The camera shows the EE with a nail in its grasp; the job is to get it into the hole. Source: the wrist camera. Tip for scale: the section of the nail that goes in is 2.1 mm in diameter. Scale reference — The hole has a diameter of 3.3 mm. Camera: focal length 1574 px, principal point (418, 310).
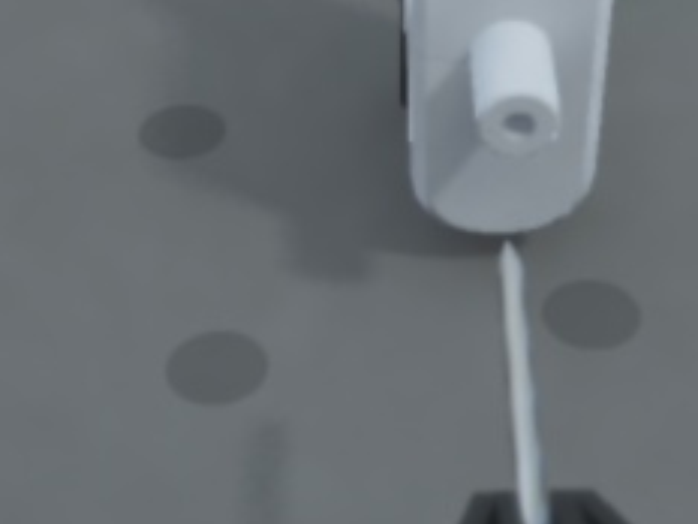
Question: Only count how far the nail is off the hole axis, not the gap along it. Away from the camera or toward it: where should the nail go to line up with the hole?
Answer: Away from it

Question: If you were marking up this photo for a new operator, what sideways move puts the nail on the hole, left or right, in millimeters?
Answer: Right, 2.2 mm

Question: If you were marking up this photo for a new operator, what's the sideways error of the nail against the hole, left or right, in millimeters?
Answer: Left, 2.2 mm

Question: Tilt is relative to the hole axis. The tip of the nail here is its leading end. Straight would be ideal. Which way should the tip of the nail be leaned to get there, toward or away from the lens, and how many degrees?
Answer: Toward the lens, 2°
